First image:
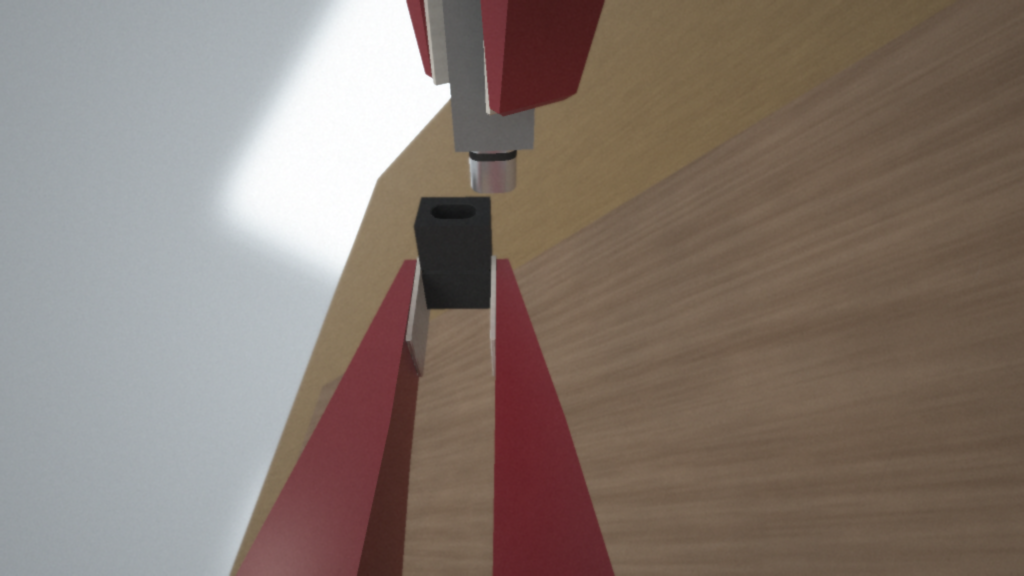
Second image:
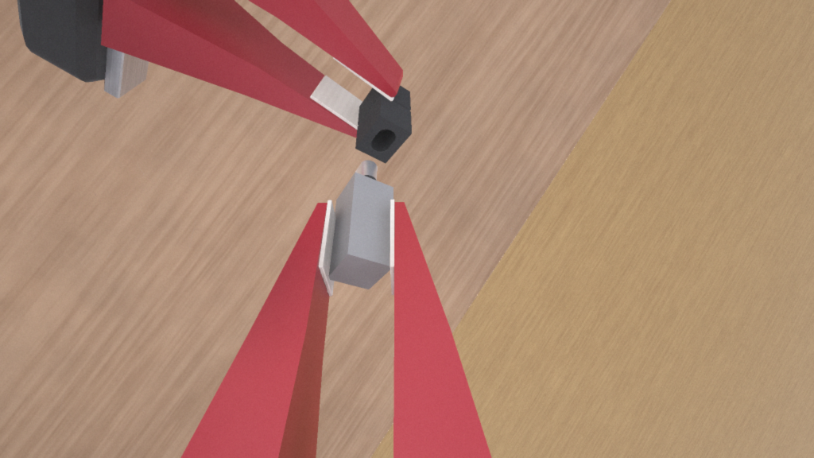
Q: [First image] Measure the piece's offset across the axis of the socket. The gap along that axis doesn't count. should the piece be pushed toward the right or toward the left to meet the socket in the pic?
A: toward the left
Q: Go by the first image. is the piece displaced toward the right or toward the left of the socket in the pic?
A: toward the right
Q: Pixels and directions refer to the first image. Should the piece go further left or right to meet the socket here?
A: left
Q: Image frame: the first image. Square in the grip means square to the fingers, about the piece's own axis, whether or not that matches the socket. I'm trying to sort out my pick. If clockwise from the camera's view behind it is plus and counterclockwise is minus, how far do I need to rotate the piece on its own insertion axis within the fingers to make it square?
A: -31°
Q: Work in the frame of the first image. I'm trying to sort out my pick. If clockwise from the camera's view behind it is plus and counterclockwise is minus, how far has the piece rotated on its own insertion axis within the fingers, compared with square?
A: 31°
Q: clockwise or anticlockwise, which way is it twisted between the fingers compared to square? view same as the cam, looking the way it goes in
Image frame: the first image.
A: clockwise
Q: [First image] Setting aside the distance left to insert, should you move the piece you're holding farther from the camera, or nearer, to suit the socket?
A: Farther
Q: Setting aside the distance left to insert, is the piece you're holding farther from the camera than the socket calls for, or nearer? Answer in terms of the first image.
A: Nearer
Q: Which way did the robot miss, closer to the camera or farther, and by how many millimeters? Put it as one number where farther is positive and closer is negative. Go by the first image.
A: -1.8 mm
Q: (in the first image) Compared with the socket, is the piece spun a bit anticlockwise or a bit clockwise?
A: anticlockwise
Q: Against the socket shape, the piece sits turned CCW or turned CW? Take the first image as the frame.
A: CCW
